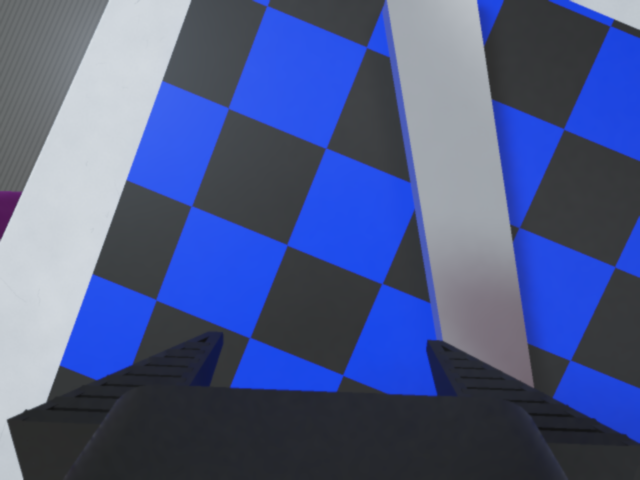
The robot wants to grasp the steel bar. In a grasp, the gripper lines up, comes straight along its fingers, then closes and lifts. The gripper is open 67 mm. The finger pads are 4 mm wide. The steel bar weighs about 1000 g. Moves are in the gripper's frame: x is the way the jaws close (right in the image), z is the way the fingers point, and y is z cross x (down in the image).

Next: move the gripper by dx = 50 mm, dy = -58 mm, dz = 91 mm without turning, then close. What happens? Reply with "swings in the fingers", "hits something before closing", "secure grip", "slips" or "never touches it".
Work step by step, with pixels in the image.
Open fingertips: (366, 131) and (506, 136)
Their height above the table: 8 mm
Way in: clear.
The fingers overlap it by 8 mm from their tips.
Width at the pads: 42 mm
Once gripped, the pads press on it about 15° from head-on.
Weight: about 1000 g
Center of mass: (462, 225)
That's more twist than the pads can resist.
Answer: swings in the fingers
